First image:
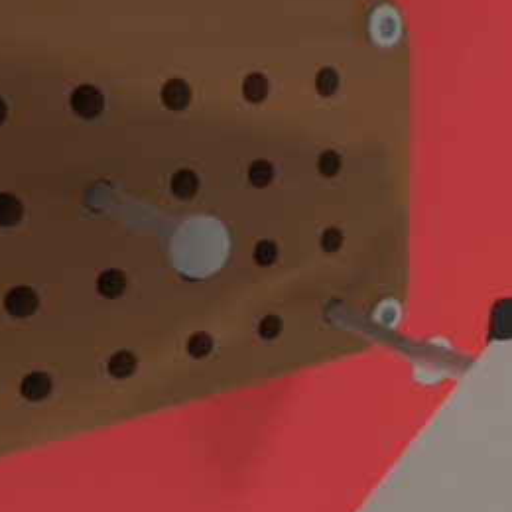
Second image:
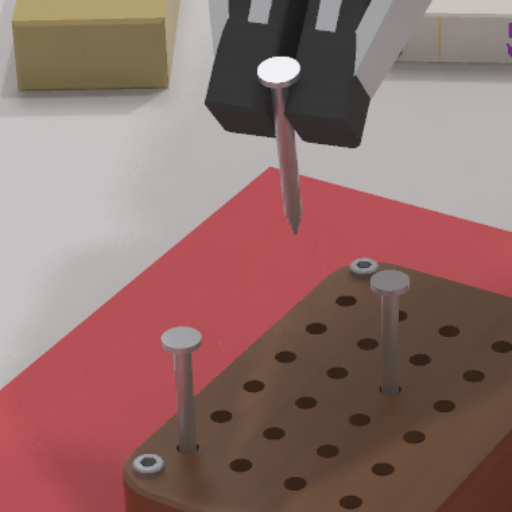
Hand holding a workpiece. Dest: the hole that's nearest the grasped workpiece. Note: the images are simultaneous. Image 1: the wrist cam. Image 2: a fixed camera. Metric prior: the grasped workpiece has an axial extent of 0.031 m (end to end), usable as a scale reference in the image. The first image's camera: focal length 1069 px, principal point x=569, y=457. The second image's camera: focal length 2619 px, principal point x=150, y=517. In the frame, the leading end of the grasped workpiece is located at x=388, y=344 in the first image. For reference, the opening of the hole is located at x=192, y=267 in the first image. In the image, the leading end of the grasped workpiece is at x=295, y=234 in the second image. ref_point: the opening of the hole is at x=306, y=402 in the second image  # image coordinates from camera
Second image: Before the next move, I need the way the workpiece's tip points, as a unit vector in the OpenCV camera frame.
[0.12, 0.69, 0.72]
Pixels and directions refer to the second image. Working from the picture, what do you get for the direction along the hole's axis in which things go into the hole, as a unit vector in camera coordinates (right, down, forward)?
[0.06, 0.80, 0.60]
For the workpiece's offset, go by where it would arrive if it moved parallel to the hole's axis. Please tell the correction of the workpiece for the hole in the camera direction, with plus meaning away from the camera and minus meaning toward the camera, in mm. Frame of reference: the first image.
-2.1 mm
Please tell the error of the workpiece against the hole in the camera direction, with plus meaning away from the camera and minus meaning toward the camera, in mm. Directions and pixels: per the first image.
+2.1 mm
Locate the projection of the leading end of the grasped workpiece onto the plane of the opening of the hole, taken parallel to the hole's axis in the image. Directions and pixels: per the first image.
x=215, y=256
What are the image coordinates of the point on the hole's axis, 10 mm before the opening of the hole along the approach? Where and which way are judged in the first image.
x=239, y=292
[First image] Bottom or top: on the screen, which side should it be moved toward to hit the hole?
bottom
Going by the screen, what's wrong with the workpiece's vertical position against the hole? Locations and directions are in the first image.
It's high
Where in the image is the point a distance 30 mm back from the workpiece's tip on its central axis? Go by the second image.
x=279, y=74
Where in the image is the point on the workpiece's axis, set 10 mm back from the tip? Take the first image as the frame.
x=466, y=368
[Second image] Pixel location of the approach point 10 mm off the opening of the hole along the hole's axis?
x=304, y=350
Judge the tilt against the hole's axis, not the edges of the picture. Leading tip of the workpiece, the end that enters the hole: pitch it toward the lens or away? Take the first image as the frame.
Away
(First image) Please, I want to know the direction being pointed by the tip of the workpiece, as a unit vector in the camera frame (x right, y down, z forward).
[-0.83, -0.28, 0.47]
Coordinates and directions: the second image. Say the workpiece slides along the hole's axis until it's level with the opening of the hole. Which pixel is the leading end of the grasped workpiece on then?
x=300, y=413
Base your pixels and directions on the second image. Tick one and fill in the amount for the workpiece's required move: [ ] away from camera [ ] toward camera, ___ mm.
Away from camera, 3.0 mm
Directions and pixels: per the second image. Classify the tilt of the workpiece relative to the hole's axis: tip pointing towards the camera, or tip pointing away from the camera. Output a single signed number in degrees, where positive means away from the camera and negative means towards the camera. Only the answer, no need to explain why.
10
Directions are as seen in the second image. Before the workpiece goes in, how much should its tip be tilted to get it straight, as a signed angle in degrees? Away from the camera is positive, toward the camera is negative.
-10°
